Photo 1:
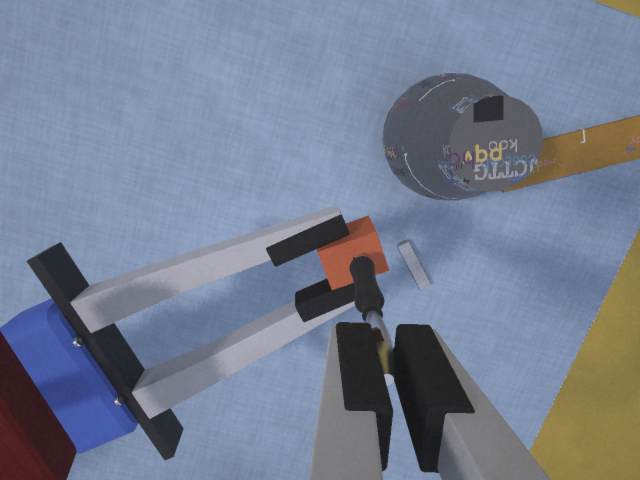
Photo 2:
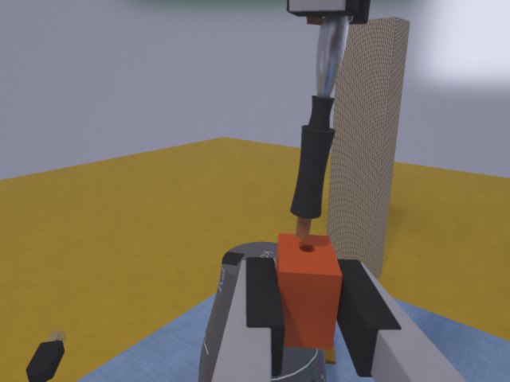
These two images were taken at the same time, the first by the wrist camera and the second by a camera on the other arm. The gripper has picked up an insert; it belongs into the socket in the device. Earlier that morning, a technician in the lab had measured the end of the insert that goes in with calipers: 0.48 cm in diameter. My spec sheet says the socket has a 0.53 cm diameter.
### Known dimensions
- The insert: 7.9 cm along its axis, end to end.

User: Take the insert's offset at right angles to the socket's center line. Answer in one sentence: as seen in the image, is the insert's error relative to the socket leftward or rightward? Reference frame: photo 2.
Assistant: Its error is leftward.

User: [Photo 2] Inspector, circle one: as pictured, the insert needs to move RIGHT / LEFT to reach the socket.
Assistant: Right

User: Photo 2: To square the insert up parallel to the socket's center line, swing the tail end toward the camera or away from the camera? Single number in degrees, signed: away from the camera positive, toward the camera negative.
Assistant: +1

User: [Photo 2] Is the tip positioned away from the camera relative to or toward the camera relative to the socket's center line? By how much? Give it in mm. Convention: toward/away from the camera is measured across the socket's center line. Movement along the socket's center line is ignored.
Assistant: away, 0.6 mm
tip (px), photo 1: (360, 259)
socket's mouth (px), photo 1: (358, 261)
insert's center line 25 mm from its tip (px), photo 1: (366, 285)
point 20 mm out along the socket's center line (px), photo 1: (363, 278)
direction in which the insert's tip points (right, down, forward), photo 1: [-0.01, -0.36, 0.93]
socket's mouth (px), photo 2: (307, 248)
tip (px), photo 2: (301, 236)
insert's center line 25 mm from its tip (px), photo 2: (312, 166)
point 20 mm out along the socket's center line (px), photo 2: (312, 193)
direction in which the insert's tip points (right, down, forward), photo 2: [-0.09, 0.93, 0.35]
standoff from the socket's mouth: 4.1 mm
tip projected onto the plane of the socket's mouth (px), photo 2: (300, 246)
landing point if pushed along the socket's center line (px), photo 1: (359, 255)
